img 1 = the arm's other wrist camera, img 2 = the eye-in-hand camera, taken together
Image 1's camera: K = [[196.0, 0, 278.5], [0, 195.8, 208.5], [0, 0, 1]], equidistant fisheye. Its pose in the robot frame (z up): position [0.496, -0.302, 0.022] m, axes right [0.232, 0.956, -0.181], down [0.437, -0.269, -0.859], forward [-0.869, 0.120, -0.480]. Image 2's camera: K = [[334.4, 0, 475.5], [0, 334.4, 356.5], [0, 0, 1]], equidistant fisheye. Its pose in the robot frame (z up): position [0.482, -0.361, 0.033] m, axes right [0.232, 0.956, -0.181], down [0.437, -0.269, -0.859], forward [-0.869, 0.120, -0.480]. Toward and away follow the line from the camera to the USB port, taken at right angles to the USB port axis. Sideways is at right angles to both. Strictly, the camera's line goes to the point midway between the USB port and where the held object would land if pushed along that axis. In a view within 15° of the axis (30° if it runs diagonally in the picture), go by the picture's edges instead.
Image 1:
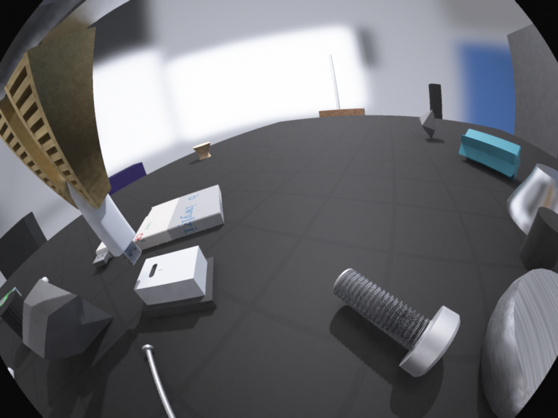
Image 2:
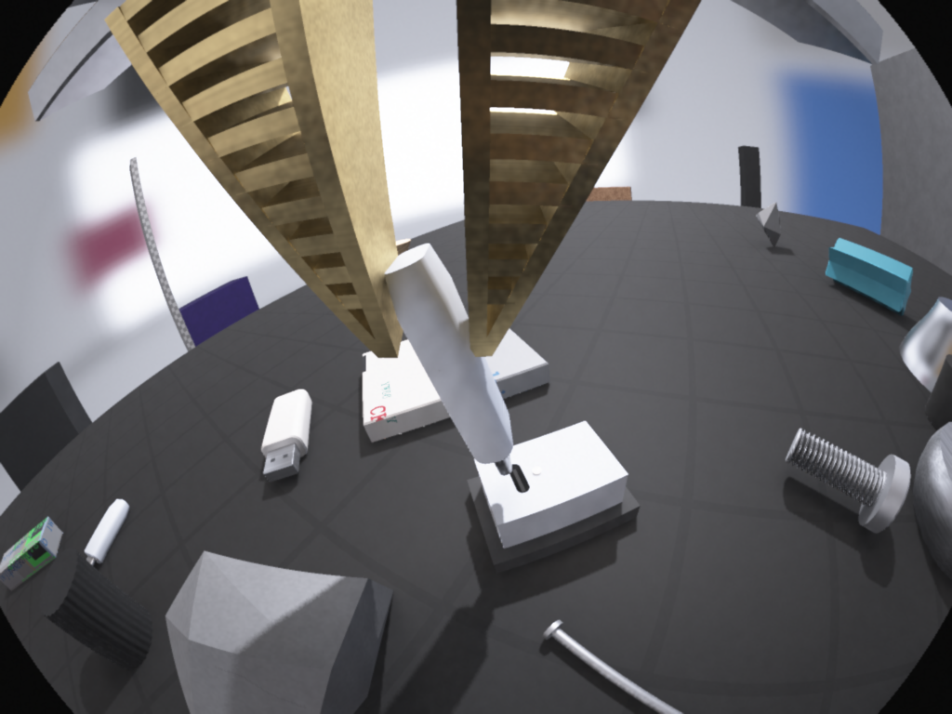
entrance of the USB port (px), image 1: (153, 270)
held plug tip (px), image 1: (136, 258)
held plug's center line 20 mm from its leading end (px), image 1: (105, 219)
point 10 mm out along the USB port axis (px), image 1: (141, 252)
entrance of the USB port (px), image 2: (518, 477)
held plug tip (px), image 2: (504, 459)
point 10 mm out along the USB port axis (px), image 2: (513, 445)
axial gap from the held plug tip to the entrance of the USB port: 8.8 mm
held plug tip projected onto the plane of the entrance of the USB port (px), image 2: (509, 486)
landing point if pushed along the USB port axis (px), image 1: (147, 273)
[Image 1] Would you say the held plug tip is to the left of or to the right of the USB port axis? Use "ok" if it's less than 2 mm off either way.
left
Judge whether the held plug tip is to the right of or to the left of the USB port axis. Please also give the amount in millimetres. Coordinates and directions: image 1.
left, 2.9 mm
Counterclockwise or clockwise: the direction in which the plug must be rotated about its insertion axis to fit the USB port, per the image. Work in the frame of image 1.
counterclockwise
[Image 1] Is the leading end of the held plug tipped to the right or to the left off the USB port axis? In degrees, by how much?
right, 8°
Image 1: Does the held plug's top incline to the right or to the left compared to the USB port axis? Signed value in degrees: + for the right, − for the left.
-8
